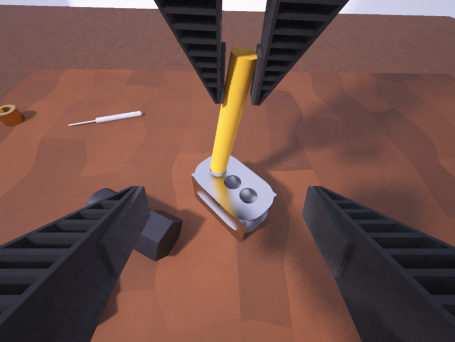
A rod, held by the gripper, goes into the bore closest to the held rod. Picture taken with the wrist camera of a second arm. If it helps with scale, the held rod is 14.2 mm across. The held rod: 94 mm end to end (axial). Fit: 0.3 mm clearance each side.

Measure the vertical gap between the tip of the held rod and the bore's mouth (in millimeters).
3.7
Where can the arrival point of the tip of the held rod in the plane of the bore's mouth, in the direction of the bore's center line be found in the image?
[218, 169]
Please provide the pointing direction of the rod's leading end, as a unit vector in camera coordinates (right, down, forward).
[-0.17, 0.60, 0.78]
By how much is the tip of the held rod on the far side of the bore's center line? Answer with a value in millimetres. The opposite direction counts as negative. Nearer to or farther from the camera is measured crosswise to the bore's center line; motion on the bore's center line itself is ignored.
0.0
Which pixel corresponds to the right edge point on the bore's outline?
[226, 169]
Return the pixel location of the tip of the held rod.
[218, 167]
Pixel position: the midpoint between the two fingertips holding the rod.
[237, 97]
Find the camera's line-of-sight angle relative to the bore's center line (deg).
39
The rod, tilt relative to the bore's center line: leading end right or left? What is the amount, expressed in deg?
8° left
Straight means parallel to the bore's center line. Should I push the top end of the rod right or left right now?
Left
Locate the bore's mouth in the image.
[218, 169]
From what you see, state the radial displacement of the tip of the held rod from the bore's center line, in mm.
0.1
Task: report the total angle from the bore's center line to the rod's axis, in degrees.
8
